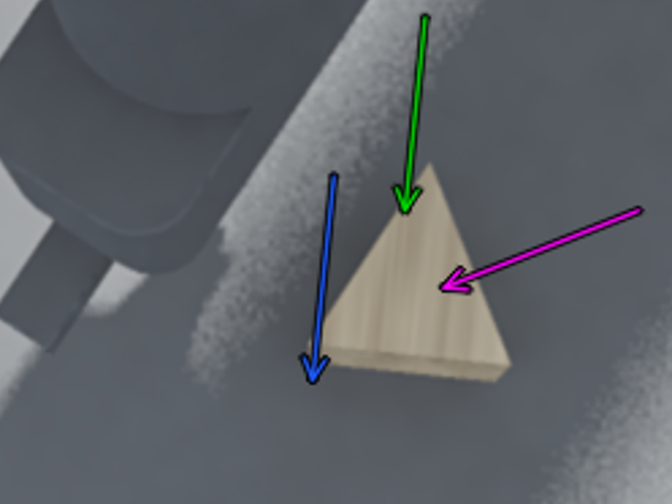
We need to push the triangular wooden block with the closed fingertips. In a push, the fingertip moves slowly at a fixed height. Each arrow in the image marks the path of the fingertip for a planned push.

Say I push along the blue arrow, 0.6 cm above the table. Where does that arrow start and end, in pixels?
From (333, 176) to (312, 379)

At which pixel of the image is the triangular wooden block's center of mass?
(411, 301)

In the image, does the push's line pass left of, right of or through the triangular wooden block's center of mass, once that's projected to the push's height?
Left of it

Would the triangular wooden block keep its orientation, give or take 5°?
No
